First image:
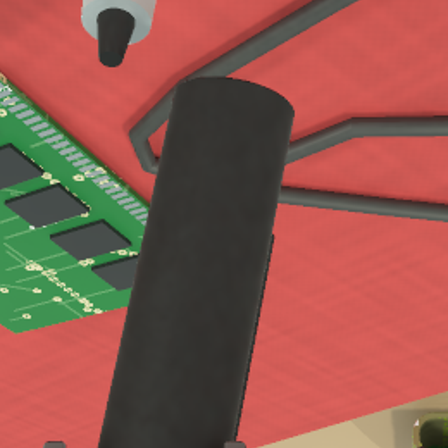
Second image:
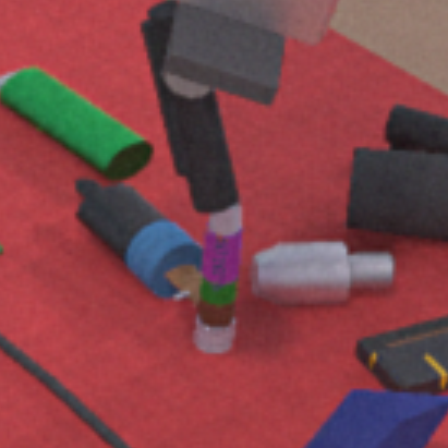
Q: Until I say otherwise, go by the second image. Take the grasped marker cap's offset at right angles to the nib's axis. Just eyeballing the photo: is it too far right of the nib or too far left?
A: It's too far left.
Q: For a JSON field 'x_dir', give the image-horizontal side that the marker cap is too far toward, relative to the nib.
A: left
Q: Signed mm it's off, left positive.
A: 2.4 mm
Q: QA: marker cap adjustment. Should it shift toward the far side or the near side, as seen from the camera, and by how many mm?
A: Far side, 12.3 mm
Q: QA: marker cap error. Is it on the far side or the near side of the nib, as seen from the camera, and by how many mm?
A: Near side, 12.3 mm
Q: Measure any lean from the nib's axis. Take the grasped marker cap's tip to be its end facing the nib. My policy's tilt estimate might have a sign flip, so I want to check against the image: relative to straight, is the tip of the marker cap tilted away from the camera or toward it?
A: The tip is tilted toward the camera.
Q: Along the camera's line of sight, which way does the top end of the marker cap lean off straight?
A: Away from the camera
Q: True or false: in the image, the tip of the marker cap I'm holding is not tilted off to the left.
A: True
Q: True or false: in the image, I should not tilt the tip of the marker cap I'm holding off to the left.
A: False
